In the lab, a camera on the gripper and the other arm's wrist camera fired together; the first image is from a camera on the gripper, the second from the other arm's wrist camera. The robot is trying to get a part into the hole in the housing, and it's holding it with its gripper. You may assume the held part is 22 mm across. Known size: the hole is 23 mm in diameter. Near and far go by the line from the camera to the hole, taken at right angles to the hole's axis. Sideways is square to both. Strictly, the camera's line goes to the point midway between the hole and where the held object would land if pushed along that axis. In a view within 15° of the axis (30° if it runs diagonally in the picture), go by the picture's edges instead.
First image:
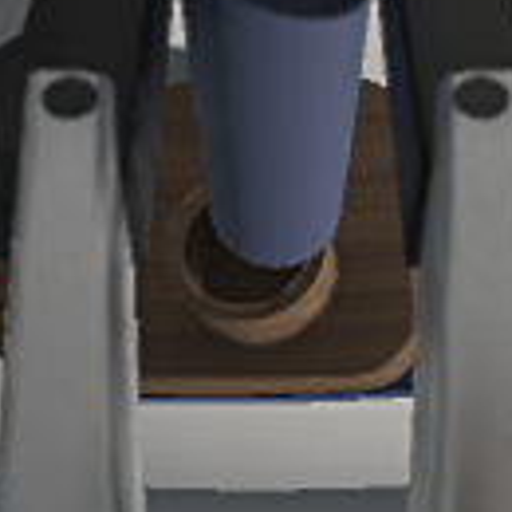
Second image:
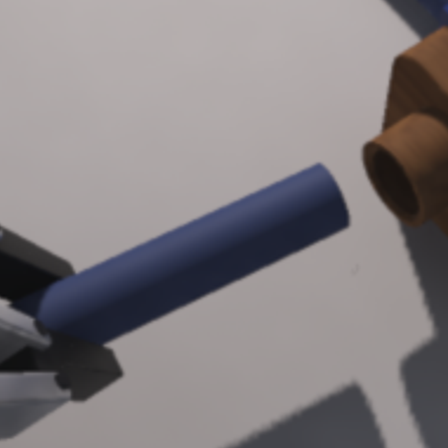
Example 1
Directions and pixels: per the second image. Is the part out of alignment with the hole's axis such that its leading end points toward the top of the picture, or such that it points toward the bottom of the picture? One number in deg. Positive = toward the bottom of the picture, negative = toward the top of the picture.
8

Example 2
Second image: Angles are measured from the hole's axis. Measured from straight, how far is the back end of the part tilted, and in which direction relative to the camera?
3°, away from the camera

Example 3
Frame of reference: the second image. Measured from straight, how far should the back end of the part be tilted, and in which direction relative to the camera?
3°, toward the camera

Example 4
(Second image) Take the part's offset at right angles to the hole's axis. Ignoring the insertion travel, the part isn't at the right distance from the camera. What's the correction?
Bring it closer to the camera.

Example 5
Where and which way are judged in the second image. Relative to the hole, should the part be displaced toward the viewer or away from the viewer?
Toward the viewer

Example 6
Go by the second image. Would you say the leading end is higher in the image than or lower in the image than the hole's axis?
Higher

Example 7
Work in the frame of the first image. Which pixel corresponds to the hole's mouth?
[243, 244]

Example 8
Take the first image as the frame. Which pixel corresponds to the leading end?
[275, 207]

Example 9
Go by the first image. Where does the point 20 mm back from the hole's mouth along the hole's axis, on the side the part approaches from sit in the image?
[223, 211]

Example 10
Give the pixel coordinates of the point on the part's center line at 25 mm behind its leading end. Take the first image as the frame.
[275, 157]

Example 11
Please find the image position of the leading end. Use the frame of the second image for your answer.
[332, 195]

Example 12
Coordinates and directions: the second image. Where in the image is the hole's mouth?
[392, 185]

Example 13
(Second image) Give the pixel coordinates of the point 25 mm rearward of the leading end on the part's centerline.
[260, 229]

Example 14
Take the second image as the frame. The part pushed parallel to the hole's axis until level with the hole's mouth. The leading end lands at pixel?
[375, 168]

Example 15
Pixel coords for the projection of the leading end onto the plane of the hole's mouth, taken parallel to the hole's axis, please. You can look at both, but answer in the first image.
[288, 235]
